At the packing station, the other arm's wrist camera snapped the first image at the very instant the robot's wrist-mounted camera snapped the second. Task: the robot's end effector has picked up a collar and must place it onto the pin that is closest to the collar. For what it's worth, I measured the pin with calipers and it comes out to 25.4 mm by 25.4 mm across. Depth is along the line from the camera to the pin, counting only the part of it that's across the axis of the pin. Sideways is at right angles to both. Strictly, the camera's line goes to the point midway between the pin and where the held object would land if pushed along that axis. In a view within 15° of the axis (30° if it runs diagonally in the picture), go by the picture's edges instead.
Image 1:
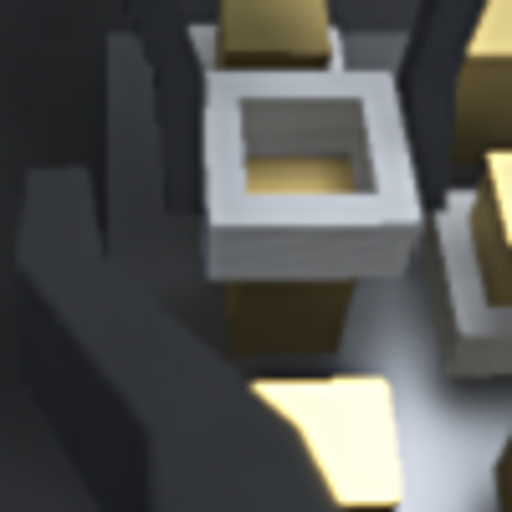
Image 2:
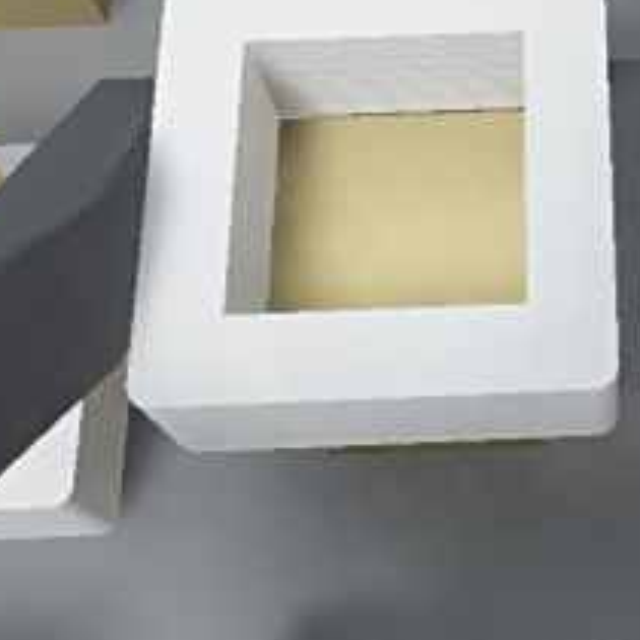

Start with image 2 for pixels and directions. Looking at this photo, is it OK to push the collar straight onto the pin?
Yes. It's lined up and straight, so slide it straight on.
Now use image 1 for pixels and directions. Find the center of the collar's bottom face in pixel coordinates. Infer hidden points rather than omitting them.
(297,200)
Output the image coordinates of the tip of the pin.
(298,200)
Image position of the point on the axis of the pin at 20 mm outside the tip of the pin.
(308,137)
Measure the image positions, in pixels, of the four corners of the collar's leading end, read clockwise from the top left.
(196,128), (378,127), (405,277), (204,280)
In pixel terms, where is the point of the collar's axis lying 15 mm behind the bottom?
(305,153)
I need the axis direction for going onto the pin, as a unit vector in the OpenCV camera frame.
[-0.02, 0.68, 0.73]
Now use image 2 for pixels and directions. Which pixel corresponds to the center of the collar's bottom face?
(403,232)
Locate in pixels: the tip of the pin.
(401,233)
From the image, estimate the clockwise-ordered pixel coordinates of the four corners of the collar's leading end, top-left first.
(210,52), (604,38), (619,434), (176,453)
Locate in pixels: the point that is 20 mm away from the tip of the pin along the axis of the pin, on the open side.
(374,159)
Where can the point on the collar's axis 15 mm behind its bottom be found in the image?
(384,178)
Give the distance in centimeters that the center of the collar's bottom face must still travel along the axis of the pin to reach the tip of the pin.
0.0 cm
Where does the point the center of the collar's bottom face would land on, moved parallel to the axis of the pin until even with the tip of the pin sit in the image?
(403,233)
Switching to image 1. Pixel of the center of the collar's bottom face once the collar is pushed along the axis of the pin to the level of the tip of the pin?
(297,200)
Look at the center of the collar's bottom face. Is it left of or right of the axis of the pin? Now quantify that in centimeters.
0.0 cm
